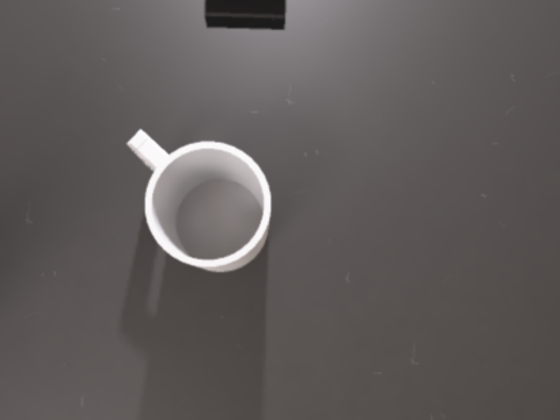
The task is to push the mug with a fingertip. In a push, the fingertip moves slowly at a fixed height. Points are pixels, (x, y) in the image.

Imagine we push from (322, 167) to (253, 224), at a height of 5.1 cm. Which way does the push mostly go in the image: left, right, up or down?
left

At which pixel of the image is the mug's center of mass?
(208, 209)

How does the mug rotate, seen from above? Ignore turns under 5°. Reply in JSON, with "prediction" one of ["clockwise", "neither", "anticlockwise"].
{"prediction": "clockwise"}
